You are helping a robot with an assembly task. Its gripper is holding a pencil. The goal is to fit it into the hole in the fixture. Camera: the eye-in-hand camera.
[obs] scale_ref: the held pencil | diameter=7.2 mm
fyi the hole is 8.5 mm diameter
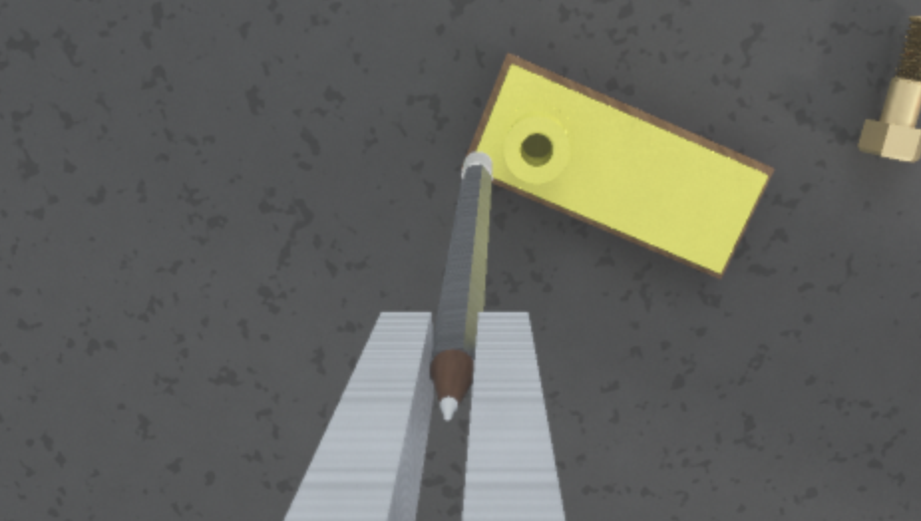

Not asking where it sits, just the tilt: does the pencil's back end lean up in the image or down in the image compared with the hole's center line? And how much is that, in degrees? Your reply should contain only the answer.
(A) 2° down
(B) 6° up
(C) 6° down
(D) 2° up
C
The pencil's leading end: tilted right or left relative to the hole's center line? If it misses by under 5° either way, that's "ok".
ok
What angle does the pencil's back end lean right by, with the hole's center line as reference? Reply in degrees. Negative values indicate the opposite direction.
+2
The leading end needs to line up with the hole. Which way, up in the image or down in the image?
up
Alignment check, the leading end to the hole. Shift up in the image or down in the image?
up
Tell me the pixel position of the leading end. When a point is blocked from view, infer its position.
(478, 165)
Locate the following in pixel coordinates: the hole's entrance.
(536, 150)
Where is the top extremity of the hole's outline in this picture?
(536, 133)
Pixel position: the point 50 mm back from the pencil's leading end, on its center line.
(472, 215)
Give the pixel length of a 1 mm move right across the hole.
3.9
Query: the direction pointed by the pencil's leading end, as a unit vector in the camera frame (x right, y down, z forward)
[0.00, -0.39, 0.92]
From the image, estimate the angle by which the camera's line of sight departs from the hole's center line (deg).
5°
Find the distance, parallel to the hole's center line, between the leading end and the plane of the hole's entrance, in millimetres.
Can't tell exactly when looking along the axis: roughly 0 to 16 mm. A side view would settle it.
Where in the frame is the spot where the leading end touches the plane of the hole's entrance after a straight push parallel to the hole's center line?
(480, 161)
